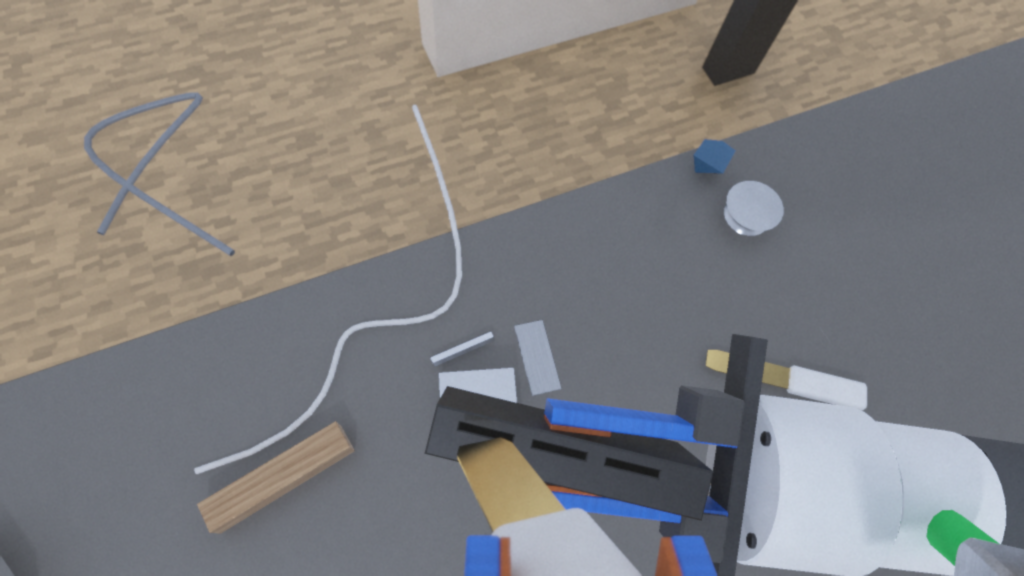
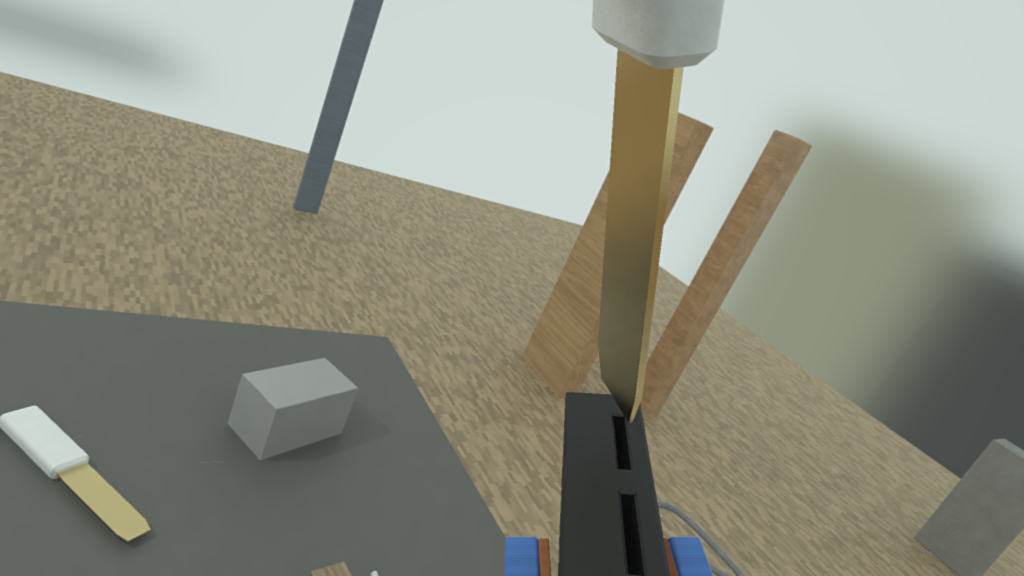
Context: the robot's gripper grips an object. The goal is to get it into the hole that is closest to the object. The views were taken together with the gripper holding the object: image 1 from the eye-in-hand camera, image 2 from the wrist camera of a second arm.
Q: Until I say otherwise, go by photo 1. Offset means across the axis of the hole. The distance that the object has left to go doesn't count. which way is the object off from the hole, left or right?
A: left
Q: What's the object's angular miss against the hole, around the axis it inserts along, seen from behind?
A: 22 degrees counterclockwise
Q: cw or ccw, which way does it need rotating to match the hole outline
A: cw
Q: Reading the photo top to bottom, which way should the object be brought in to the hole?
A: Toward the top
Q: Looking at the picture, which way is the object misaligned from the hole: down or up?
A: Down
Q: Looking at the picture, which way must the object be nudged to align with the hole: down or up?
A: Up
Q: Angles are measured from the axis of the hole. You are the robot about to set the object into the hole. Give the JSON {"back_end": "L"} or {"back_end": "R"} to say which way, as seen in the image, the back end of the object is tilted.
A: {"back_end": "R"}
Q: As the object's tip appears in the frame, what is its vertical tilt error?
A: Tip tilted up
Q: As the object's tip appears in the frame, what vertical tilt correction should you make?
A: Tip tilted down
